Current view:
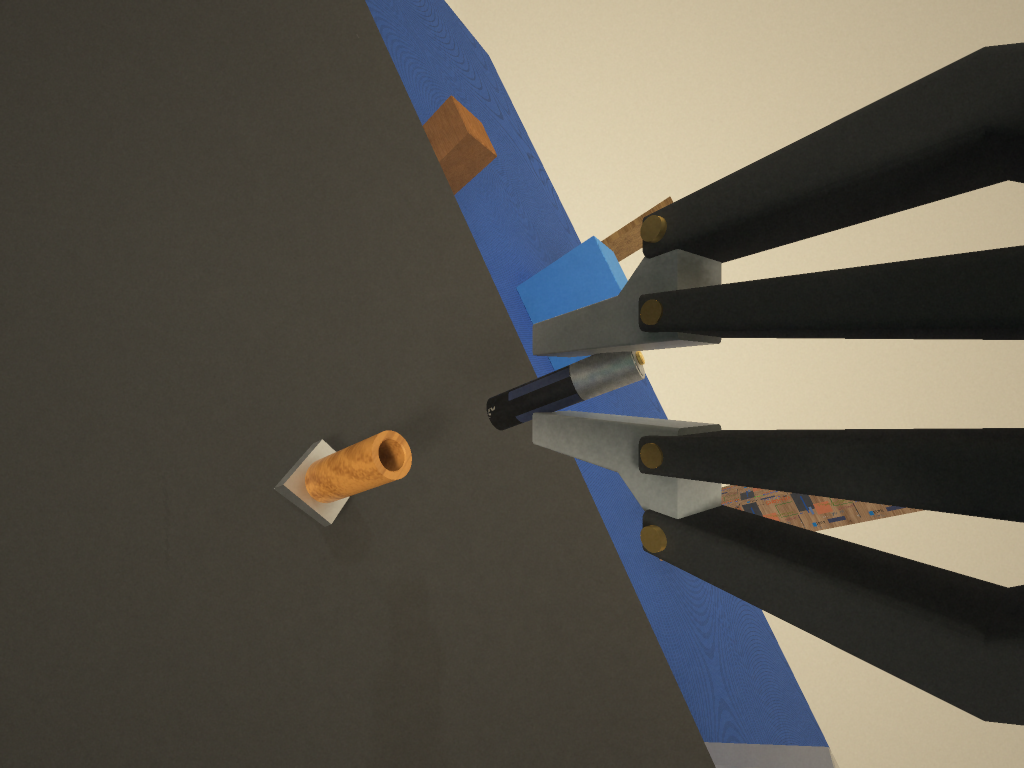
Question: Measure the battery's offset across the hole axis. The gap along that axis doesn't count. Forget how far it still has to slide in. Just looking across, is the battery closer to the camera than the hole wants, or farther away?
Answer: farther away
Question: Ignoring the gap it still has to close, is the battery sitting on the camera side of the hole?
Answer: No
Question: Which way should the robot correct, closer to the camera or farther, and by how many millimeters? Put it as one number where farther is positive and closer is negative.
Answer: -4 mm
